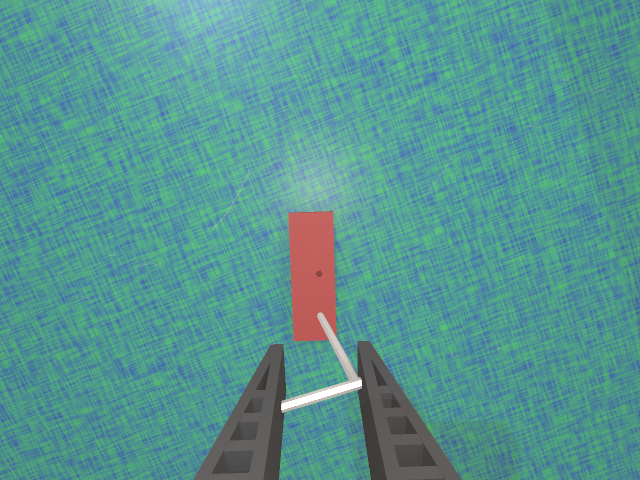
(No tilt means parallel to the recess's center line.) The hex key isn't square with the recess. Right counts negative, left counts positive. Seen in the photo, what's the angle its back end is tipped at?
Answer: -9°

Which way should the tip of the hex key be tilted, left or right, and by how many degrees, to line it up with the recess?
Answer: Right, 9 degrees

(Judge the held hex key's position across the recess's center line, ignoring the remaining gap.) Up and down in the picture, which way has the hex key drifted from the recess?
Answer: Down

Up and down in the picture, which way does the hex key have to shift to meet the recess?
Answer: Up
